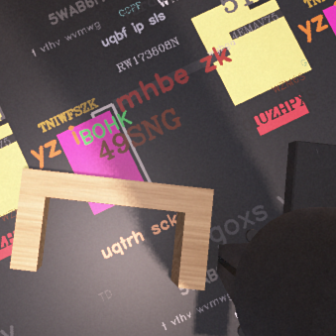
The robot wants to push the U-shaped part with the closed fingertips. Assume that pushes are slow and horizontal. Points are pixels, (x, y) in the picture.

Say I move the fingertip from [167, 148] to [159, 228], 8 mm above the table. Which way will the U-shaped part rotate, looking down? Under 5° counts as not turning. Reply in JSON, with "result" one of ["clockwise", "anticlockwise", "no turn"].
{"result": "clockwise"}

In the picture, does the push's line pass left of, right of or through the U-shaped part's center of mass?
Right of it

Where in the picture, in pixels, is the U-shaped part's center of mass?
[113, 213]

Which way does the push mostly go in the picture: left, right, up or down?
down
